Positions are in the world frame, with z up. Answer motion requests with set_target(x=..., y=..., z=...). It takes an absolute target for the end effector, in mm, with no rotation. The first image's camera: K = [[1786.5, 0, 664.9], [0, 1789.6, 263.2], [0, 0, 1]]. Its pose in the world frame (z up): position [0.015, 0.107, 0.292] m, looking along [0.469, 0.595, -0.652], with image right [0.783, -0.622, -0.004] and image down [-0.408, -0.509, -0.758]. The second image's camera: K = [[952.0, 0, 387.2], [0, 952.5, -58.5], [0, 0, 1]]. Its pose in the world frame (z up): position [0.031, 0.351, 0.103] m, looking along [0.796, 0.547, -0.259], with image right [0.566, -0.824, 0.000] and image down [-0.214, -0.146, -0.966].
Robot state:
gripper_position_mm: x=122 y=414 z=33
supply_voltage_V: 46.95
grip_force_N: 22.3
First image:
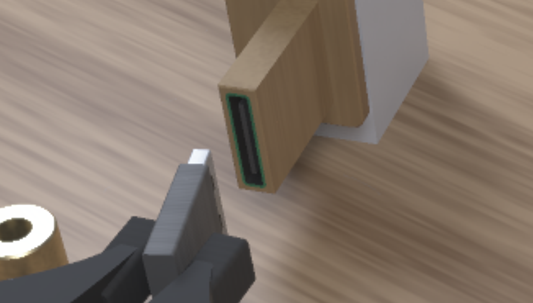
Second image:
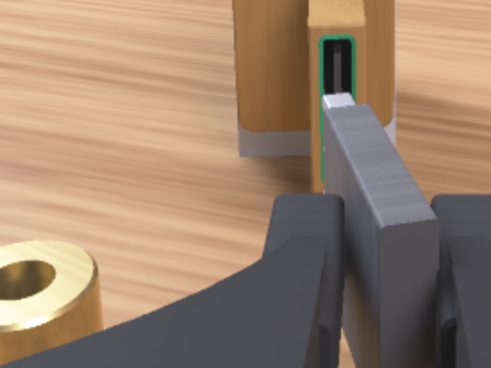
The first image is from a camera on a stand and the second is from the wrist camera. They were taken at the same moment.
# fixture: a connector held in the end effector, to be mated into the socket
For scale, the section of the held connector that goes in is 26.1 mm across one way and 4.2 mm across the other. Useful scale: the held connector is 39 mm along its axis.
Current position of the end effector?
x=122 y=414 z=33
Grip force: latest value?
22.3 N
